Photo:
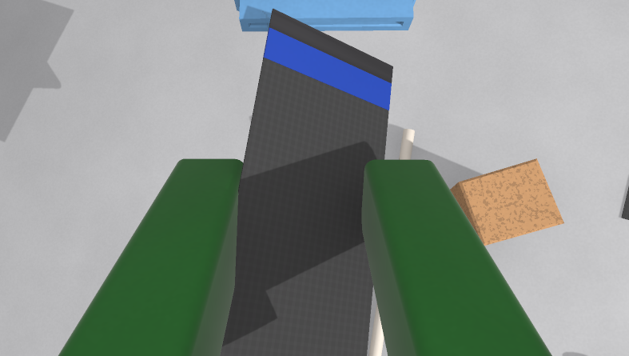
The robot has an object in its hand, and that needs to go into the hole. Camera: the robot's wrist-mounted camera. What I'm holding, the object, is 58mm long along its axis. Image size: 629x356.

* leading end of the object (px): (336, 39)
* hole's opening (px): (325, 24)
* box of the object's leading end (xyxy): [275, 10, 390, 65]
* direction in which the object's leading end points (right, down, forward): [0.15, -0.94, 0.30]
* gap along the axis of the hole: 0.2 cm
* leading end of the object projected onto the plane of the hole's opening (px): (336, 29)
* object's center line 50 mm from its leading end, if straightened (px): (341, 312)
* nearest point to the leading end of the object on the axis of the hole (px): (325, 35)

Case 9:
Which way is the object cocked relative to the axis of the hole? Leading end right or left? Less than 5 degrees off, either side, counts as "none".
right

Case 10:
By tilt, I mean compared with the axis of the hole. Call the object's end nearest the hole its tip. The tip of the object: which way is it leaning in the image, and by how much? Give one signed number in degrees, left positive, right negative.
-8°

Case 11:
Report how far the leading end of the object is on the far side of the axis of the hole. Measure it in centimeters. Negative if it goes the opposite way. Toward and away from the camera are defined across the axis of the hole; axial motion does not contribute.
0.2

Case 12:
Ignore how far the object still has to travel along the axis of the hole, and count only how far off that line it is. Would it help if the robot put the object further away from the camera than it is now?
No

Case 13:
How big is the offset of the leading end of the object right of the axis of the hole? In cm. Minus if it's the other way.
0.2

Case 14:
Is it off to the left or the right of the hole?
right

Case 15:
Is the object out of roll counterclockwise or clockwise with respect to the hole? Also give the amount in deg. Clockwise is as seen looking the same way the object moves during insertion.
clockwise, 31 degrees

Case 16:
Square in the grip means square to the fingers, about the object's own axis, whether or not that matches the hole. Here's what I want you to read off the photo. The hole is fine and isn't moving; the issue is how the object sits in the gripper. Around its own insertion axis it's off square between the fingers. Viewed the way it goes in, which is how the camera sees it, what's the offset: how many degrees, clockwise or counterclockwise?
31 degrees clockwise

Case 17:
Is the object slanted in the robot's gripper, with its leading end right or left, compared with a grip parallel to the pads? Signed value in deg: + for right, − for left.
8

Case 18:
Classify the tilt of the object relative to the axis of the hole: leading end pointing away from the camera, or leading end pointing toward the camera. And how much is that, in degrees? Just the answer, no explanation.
away, 4 degrees

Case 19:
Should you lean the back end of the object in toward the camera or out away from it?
away
